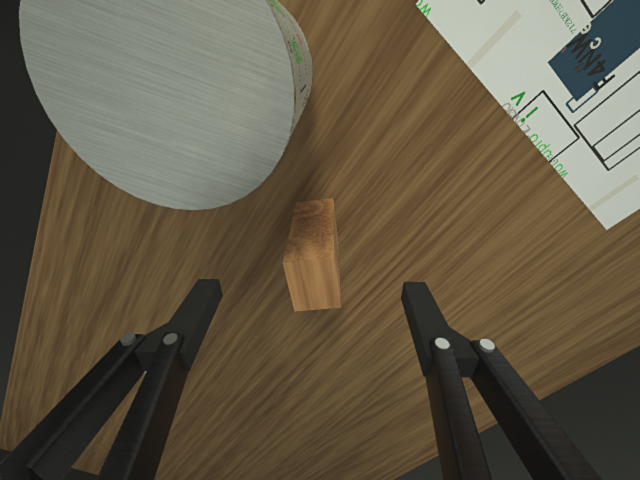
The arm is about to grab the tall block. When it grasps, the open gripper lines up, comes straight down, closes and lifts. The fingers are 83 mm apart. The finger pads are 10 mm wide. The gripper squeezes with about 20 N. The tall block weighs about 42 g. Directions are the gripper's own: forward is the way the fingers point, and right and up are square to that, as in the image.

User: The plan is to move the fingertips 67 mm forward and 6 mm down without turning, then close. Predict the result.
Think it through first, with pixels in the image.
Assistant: Open fingertips: (252, 228) and (380, 229)
Their height above the table: 29 mm
Way in: clear.
The fingers overlap it by 46 mm from their tips.
Width at the pads: 28 mm
Once gripped, the pads press on it about 5° from head-on.
Weight: about 42 g
Center of mass: (315, 248), 10 mm horizontally from the middle of where it's gripped
The pads can hold that.
Answer: It's held firmly, and lifts cleanly.

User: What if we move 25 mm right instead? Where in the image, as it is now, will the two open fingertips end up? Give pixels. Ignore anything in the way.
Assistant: (275, 288) and (458, 291)

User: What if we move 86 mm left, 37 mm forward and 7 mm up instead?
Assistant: (86, 233) and (233, 234)

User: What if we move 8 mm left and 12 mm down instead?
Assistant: (208, 306) and (381, 309)

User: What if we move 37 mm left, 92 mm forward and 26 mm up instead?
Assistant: (200, 168) and (323, 168)

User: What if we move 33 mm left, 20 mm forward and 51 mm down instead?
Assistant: (191, 330) and (327, 332)

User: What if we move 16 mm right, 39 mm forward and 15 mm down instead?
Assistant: (271, 265) and (412, 267)

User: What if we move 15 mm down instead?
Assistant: (226, 312) and (398, 314)

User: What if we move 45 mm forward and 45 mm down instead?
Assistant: (253, 296) and (379, 298)
